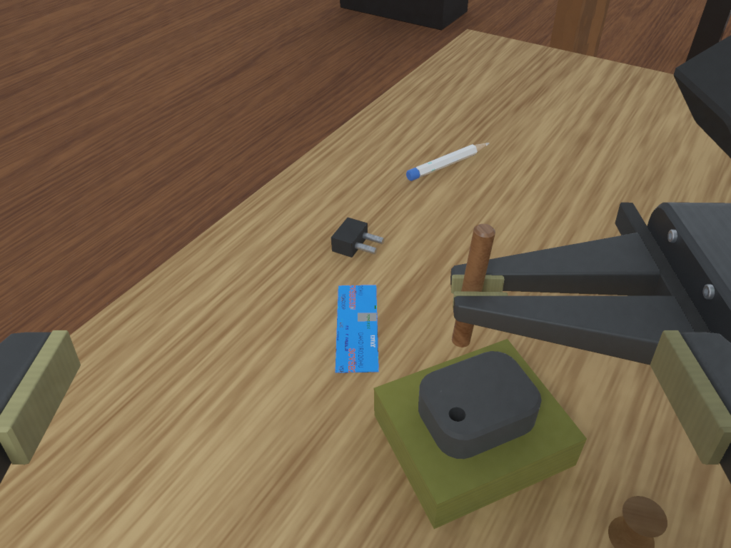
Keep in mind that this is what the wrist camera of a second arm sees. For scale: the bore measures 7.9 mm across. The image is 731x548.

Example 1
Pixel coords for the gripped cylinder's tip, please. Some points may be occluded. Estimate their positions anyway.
[460, 341]
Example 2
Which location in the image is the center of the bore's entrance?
[457, 414]
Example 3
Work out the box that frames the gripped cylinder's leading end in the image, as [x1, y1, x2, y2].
[453, 336, 467, 347]
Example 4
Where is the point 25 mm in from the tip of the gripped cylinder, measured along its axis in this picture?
[470, 297]
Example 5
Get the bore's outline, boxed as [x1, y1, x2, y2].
[448, 407, 465, 421]
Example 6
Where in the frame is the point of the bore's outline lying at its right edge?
[465, 415]
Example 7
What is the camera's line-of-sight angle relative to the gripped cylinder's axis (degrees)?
43
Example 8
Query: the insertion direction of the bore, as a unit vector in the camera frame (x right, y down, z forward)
[0.02, 0.73, 0.69]
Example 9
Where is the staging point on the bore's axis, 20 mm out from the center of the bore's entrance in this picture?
[460, 388]
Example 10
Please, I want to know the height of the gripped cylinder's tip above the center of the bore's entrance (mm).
53
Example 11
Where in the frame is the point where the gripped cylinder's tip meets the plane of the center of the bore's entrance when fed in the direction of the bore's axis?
[450, 415]
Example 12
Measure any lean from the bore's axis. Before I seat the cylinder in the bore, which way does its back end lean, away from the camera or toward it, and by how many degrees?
Away from the camera, by 2 degrees.
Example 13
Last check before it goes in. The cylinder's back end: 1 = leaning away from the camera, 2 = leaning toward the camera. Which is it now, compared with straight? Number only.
1
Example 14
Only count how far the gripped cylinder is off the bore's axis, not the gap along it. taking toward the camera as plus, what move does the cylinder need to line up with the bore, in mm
-1 mm
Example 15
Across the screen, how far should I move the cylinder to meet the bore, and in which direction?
3 mm to the right
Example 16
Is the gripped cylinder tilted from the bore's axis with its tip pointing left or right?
Left
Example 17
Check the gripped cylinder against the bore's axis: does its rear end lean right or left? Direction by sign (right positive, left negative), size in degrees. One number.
3
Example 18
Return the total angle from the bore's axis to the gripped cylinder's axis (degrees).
4
